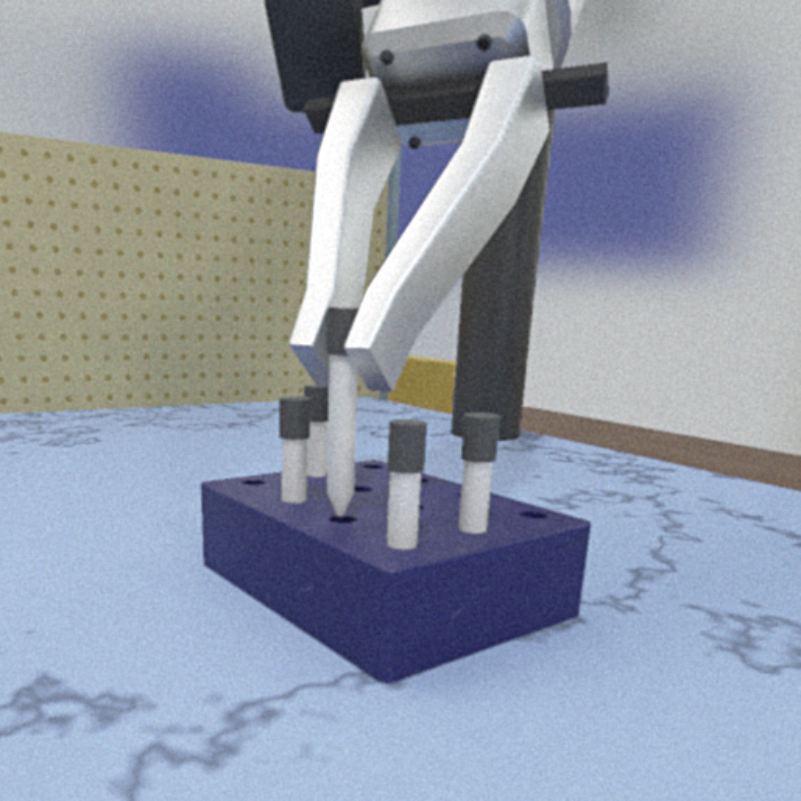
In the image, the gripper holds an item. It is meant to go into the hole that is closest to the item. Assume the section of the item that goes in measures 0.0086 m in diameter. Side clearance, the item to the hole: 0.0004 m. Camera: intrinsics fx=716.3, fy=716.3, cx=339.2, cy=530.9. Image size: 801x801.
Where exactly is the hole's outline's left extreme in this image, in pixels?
x=328, y=519

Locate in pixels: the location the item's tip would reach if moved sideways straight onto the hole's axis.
x=342, y=514

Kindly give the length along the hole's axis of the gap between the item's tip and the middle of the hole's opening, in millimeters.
1.6 mm

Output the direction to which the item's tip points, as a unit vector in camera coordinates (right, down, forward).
[-0.02, 0.95, 0.30]

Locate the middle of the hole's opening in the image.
x=342, y=519

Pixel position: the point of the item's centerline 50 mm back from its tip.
x=343, y=355

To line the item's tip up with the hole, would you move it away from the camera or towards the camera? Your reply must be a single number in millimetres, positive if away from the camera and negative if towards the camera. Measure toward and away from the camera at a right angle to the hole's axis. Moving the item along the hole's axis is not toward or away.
+0.7

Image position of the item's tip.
x=339, y=515
